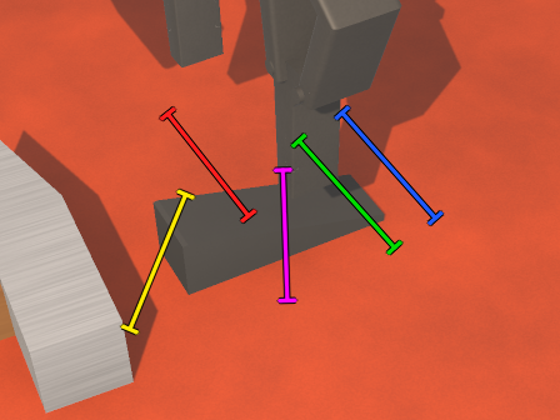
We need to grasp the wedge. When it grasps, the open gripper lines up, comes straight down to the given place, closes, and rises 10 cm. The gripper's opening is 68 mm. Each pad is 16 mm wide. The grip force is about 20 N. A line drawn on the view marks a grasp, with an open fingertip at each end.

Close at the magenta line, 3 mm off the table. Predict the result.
It's held firmly, and lifts cleanly.
